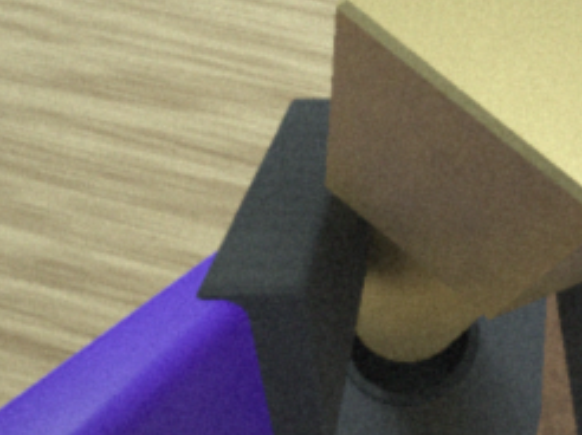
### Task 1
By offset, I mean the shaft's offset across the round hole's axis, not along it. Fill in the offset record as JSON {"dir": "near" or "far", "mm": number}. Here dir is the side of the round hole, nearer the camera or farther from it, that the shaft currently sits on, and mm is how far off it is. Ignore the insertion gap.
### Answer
{"dir": "far", "mm": 3}
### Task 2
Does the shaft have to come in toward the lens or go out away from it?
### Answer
in
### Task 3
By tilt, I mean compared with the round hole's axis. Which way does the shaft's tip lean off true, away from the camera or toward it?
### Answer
Away
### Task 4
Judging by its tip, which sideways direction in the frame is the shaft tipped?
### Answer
Left
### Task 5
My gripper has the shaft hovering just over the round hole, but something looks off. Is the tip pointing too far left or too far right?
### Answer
Too far left.
